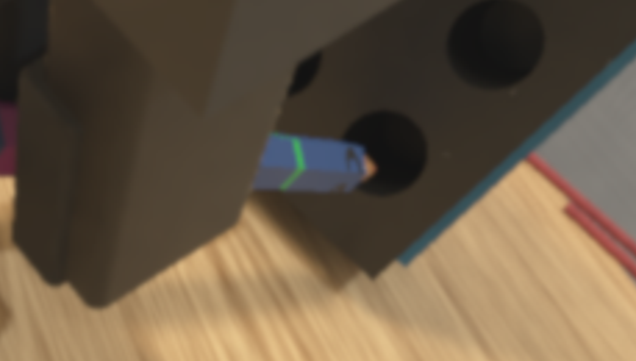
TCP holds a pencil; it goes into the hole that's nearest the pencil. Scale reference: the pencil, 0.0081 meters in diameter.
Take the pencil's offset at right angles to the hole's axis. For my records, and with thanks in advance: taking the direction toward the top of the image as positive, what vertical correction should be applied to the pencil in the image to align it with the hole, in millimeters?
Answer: +2 mm
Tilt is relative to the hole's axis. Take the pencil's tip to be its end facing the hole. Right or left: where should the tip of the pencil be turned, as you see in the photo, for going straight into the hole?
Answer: left
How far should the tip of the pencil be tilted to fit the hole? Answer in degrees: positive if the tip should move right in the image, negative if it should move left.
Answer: -9°
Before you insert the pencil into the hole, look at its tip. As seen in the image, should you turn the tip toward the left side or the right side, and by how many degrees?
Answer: The left side, 9 degrees
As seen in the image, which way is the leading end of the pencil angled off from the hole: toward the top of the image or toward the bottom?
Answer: bottom
